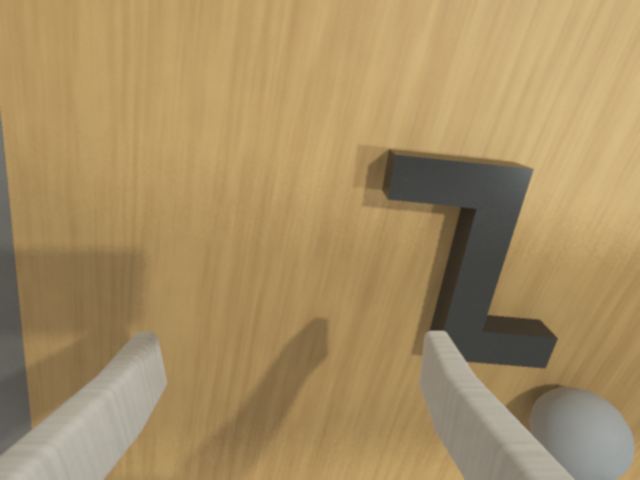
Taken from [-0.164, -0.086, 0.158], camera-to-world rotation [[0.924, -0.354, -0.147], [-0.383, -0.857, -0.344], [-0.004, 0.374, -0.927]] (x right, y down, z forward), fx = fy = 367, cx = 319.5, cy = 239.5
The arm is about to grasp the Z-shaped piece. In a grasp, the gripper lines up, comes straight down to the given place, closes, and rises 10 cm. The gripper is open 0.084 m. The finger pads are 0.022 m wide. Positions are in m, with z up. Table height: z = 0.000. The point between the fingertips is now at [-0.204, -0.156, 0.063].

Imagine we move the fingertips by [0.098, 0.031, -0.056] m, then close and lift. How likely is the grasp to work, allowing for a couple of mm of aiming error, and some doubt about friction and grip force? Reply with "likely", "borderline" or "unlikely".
unlikely
